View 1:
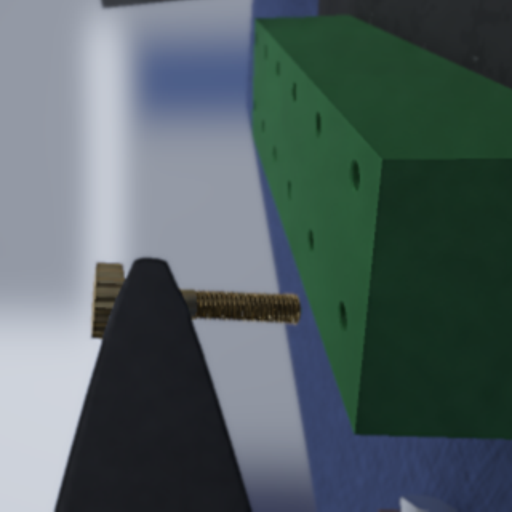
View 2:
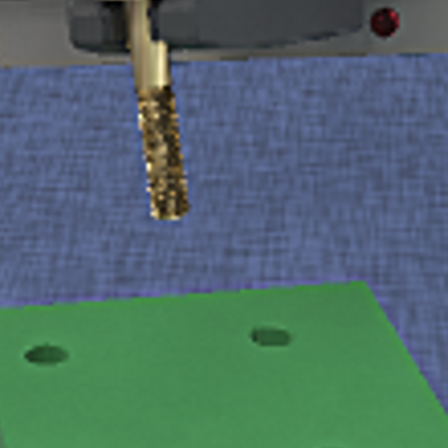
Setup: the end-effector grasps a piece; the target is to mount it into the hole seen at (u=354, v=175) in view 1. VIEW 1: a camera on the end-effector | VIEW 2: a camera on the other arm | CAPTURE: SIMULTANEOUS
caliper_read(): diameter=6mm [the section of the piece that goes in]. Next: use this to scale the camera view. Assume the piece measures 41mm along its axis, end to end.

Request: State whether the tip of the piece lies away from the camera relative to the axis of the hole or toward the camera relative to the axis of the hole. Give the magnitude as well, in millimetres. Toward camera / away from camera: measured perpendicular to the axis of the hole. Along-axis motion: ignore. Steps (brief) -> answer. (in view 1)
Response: View 1: tip at (296, 309), hole at (354, 175)
View 2: tip at (171, 213), hole at (46, 352)
Let g be the gap along the axis, d the offset away from view 1's camera, and s the offset downward in view 1
s ≈ 27.1 mm
In view 1 it looks 12.0 mm out along the axis: 0.96 g + 0.27 d - 0.03 s = 12.0
In view 2 it looks 21.6 mm out along the axis: 0.87 g - 0.39 d + 0.31 s = 21.6
Solving: g = 14.1 mm, d = -2.5 mm
=> toward, 2.5 mm
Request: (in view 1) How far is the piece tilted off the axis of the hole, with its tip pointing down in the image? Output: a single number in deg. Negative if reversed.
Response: 3
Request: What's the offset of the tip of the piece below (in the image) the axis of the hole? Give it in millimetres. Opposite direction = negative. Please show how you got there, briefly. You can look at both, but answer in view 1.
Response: Tip at (296, 309), hole at (354, 175)
Gap along the axis ≈ 14.1 mm
Pushed straight in, it lands at (368, 309)
Its miss has a component of 134.1 px down in the image
Scale that way ≈ 4.96 px/mm
Offset = 134.1 / 4.96 = 27.0 mm
=> 27.0
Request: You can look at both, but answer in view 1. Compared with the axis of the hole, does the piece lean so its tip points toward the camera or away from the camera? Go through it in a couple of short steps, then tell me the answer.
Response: If it were straight, the piece would be seen about 80° from end-on
It's seen about 69° from end-on
Its tail end leans 80 - 69 = 11° toward the camera, so its tip points away from the camera
=> away
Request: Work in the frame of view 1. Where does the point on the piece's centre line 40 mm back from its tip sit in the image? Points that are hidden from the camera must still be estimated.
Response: (97, 299)
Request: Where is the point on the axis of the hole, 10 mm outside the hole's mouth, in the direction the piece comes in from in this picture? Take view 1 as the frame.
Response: (306, 176)
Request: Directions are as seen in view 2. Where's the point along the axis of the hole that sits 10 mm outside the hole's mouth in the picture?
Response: (46, 294)
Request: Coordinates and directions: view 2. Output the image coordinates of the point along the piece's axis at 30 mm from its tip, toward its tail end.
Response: (145, 22)
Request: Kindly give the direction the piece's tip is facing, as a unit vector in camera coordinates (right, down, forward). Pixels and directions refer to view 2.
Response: [0.17, 0.86, 0.48]
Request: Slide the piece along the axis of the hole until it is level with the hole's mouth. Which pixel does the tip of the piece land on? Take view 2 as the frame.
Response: (167, 293)
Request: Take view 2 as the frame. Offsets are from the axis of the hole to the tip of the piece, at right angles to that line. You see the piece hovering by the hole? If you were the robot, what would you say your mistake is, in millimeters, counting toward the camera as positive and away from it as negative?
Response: -19.7 mm
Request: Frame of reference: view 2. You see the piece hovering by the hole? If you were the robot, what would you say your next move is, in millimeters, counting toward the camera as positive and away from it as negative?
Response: +19.7 mm
